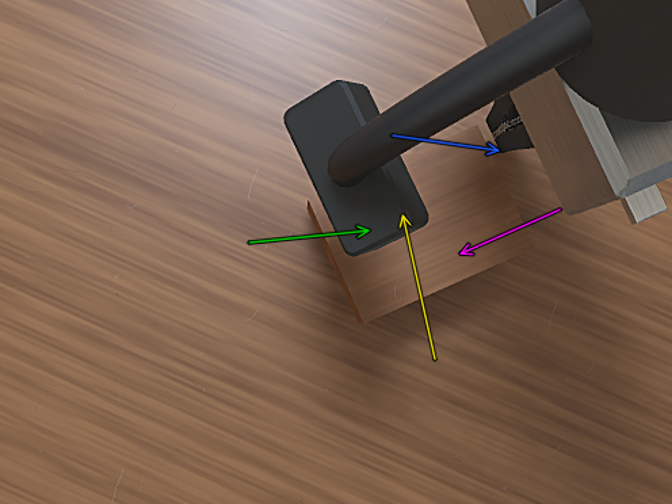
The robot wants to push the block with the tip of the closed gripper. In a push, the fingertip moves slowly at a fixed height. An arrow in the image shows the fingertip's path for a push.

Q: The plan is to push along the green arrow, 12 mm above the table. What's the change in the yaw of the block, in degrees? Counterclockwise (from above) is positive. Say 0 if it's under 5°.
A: 0

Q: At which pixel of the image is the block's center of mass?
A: (415, 227)

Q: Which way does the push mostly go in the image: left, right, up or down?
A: right
